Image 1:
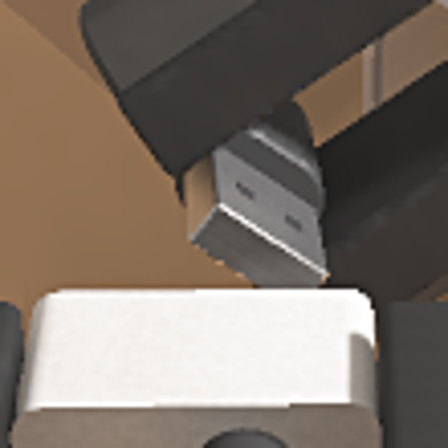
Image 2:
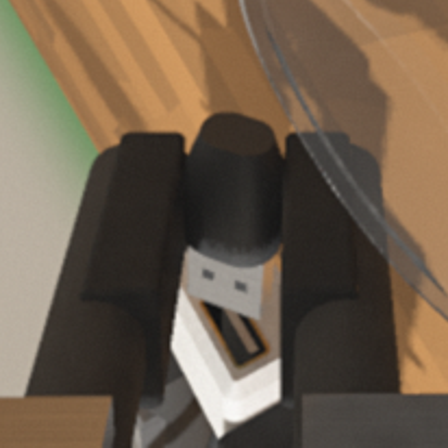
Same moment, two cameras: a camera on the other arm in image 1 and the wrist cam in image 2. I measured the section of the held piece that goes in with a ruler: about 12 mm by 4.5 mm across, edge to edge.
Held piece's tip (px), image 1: (258, 259)
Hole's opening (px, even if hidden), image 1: (247, 339)
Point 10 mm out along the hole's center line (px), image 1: (248, 267)
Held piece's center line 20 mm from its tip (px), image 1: (245, 153)
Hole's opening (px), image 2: (234, 326)
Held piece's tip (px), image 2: (229, 296)
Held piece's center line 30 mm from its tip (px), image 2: (237, 142)
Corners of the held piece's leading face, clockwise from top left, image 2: (199, 272), (271, 298), (259, 321), (186, 294)
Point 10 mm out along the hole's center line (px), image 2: (233, 285)
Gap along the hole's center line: 9.3 mm
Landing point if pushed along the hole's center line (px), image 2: (229, 334)
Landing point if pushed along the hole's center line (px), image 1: (257, 326)
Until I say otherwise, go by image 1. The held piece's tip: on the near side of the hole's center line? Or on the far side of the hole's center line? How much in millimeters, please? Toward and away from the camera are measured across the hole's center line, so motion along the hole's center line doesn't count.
Near side, 1.2 mm
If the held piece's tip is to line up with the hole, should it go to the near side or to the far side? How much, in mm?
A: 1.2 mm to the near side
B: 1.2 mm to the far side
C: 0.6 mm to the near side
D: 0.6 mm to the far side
B
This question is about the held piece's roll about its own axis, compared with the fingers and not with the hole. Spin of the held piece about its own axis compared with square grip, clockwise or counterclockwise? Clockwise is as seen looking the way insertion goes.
Clockwise
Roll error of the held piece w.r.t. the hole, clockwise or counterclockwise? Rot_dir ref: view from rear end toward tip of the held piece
Counterclockwise
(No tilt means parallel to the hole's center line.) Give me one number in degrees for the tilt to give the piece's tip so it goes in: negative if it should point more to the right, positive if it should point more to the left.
+4°
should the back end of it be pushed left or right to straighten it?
right
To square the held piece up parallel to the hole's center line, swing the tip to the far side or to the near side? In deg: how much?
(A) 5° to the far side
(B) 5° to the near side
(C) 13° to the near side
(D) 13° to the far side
A
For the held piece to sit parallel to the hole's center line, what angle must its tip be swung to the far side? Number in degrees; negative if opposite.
5
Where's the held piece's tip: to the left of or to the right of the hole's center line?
Right
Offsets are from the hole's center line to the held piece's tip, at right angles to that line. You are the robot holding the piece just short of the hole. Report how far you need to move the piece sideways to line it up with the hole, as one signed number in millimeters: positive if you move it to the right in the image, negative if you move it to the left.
-0.8 mm
